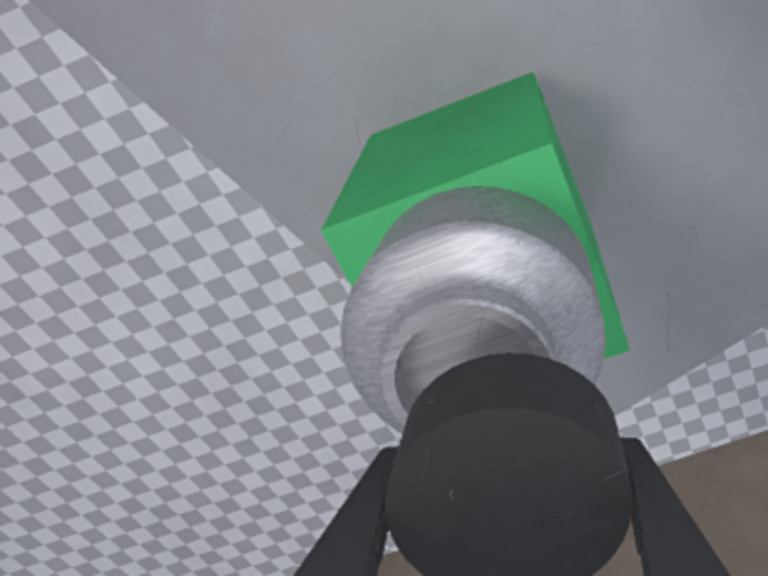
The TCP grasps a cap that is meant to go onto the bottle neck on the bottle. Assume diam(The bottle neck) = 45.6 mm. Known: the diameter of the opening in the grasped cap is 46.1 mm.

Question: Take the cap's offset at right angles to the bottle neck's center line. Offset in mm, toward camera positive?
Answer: -4.5 mm
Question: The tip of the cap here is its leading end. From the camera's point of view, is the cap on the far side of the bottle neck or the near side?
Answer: The far side
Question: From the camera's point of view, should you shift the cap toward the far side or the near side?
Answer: The near side
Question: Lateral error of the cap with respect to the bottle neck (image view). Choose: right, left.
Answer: Right
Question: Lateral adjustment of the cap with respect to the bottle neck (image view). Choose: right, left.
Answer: Left
